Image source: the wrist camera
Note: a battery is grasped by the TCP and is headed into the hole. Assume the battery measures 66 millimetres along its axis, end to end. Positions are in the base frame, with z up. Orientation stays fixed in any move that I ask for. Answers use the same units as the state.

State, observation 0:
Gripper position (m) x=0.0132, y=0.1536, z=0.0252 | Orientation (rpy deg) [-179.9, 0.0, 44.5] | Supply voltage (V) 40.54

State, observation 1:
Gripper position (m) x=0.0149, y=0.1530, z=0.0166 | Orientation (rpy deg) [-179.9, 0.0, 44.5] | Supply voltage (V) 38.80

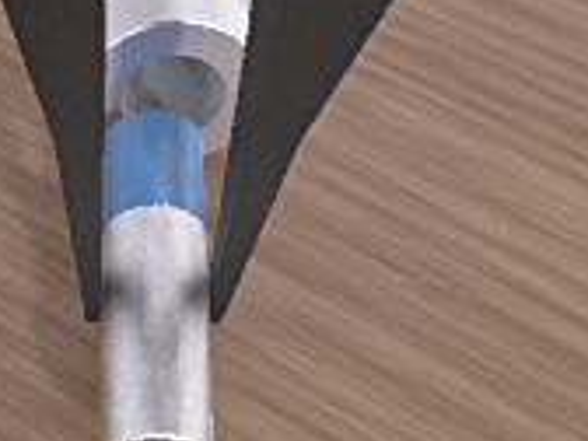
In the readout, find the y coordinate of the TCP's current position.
0.1530
